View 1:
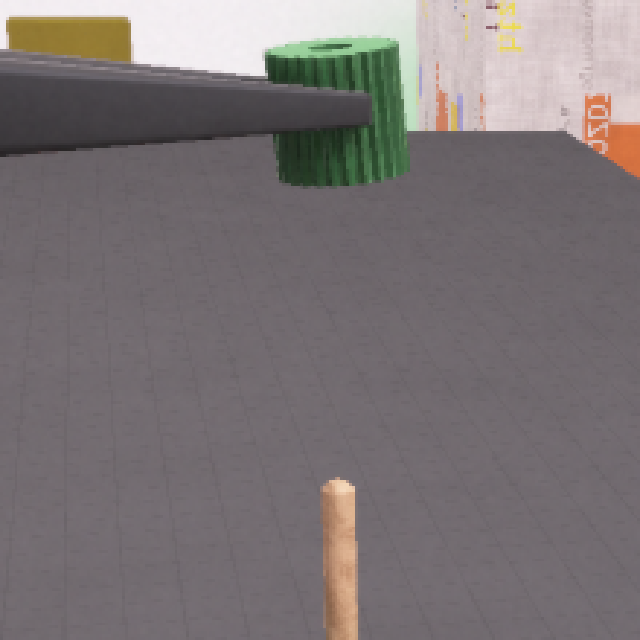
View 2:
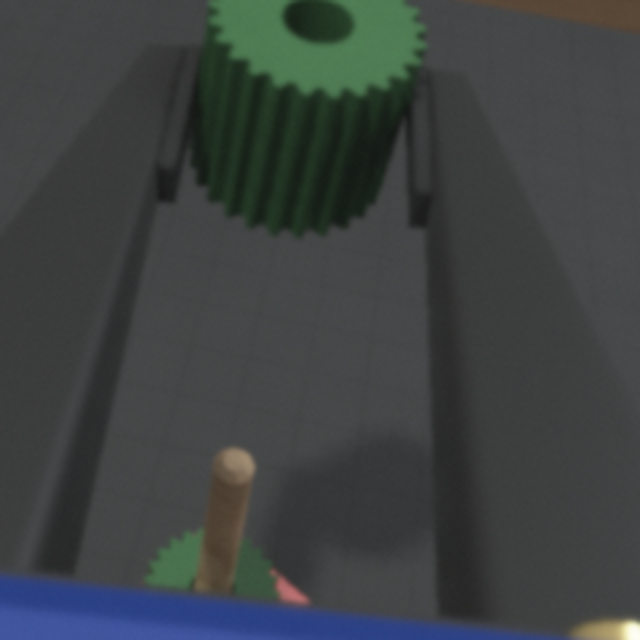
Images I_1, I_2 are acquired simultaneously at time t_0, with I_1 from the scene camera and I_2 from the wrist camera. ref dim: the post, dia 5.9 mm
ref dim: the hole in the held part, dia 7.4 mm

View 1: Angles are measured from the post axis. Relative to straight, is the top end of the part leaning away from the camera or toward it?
It leans 3 degrees toward the camera.

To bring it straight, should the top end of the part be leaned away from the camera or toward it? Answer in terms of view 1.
Lean it 3 degrees away from the camera.

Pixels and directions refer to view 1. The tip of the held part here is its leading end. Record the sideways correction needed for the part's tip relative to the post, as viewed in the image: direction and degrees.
Left, 5°

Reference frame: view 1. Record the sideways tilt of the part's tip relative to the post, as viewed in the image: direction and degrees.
Right, 5°

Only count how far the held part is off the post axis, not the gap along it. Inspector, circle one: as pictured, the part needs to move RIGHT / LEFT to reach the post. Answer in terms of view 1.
Left
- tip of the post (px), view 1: (337, 481)
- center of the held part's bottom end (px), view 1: (344, 173)
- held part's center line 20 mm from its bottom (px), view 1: (331, 53)
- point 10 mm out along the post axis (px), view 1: (336, 427)
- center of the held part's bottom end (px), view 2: (286, 162)
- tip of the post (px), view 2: (234, 460)
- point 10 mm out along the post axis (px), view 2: (242, 417)
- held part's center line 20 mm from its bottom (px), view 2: (316, 28)
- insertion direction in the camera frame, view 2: [-0.11, 0.77, 0.62]
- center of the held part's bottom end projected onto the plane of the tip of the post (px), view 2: (237, 445)
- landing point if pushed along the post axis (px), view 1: (352, 480)
